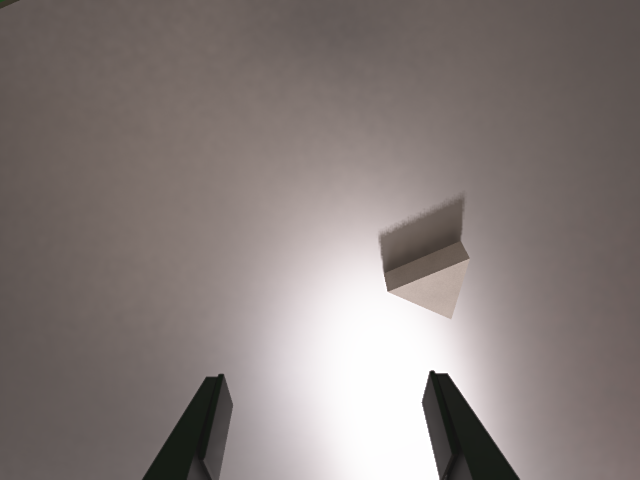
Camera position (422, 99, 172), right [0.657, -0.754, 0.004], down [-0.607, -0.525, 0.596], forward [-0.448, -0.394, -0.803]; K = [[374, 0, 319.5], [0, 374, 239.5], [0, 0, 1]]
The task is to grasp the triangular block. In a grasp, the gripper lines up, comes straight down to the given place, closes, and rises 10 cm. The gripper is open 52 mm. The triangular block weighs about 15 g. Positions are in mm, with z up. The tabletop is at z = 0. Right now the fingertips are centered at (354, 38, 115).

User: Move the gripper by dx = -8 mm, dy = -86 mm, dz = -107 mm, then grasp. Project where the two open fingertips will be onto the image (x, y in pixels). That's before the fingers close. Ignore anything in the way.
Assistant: (378, 282) and (466, 281)

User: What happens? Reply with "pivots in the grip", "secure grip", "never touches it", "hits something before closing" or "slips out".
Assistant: secure grip

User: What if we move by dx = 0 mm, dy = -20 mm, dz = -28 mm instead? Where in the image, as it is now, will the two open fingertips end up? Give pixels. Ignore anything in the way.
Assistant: (293, 337) and (443, 335)

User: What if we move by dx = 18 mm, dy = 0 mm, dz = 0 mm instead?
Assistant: (267, 357) and (480, 354)

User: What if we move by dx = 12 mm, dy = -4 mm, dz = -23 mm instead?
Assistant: (275, 308) and (445, 305)

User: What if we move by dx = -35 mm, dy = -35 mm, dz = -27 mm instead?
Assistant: (269, 396) and (397, 394)

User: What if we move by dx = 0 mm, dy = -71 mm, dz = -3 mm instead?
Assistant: (403, 456) and (554, 454)

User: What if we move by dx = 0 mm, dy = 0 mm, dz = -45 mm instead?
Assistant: (253, 274) and (396, 272)

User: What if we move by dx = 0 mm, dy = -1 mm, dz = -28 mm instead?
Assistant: (248, 312) and (407, 309)

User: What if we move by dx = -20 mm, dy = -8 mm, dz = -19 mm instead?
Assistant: (227, 371) and (380, 368)
